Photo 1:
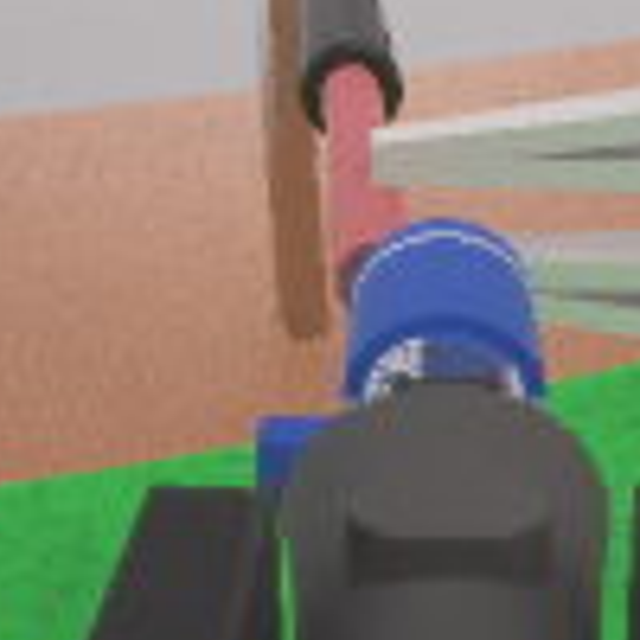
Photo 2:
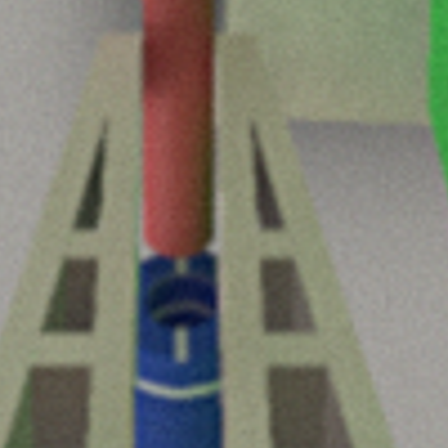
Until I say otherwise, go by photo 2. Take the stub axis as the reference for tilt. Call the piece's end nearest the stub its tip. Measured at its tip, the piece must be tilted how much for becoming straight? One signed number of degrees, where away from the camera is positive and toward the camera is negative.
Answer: +4.8°
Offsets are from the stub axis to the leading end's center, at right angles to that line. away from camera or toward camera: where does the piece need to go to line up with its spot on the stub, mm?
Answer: away from camera, 4.6 mm
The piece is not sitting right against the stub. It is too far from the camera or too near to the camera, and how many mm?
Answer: Too near to the camera, by 4.6 mm.
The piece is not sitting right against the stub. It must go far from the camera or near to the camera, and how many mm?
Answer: Far from the camera, by 4.6 mm.
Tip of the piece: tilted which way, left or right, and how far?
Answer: 3.3° to the left
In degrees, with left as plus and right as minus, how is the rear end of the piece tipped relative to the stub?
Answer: -3.3°
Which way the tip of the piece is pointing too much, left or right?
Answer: It points too much to the left.
